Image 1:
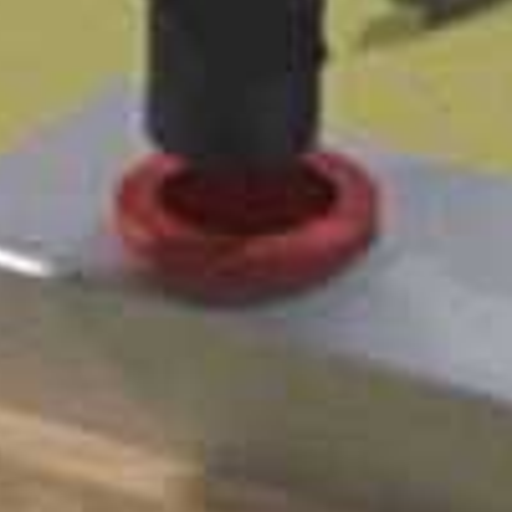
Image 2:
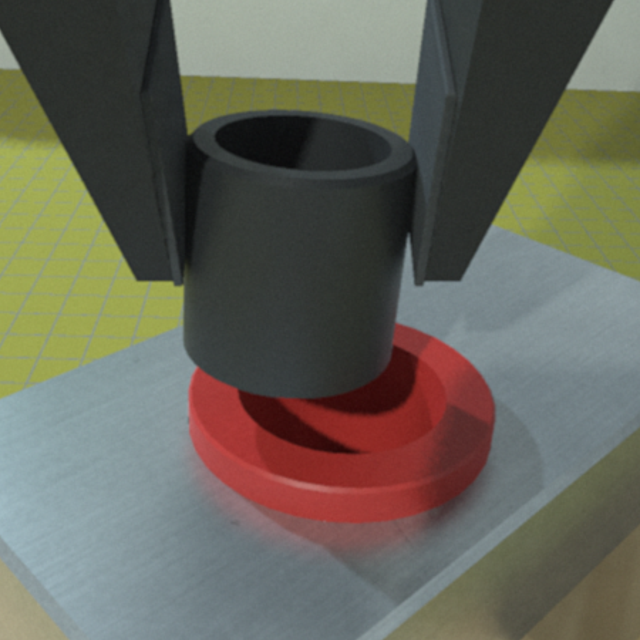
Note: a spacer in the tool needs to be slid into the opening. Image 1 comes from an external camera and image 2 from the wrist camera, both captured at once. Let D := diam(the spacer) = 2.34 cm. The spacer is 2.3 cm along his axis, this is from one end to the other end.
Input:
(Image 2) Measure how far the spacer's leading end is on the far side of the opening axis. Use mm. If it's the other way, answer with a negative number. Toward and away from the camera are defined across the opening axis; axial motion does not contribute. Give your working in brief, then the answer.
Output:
Image 2: leading end at [287, 338], opening at [341, 387]
Image 1: leading end at [232, 129], opening at [248, 194]
Let g be the gap along the axis, d the offset away from image 2's camera, and s the offset to the right in image 2
s ≈ -6.5 mm
In image 2 it looks 4.9 mm out along the axis: 0.82 g + 0.57 d + 0.02 s = 4.9
In image 1 it looks -2.1 mm across the axis (right is positive): 0.97 d + 0.23 s = -2.1
Solving: g = 6.6 mm, d = -0.6 mm
Final answer: -0.6
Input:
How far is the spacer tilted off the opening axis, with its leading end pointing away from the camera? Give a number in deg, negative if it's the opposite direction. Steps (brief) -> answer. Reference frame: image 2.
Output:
If it were straight, the spacer would be seen about 58° from end-on
It's seen about 60° from end-on
Its top leans 60 - 58 = 2° further from the camera, so its leading end points nearer to the camera
Final answer: -2
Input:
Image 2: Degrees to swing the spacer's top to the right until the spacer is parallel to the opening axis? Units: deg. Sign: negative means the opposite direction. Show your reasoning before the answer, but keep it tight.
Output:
Leading end at [287, 338]
20 mm back along its center line: [301, 170]
If it were straight, that would be at [293, 171]
The difference has a component of 7.0 px to the right
At about 9.8 px/mm, that's 7.0 / 9.8 = 0.7 mm
Its top leans asin(0.7 / 20) = 2° that way, so its leading end points to the left
Final answer: -2
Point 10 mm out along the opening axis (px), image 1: [248, 126]
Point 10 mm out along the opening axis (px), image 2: [347, 313]
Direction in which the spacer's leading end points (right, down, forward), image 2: [-0.07, 0.89, 0.45]
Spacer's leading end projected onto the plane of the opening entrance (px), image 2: [285, 387]
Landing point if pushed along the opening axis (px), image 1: [232, 172]
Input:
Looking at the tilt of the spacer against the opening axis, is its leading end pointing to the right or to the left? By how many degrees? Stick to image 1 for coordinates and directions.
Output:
2° left
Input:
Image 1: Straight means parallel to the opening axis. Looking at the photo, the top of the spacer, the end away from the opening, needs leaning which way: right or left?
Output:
left
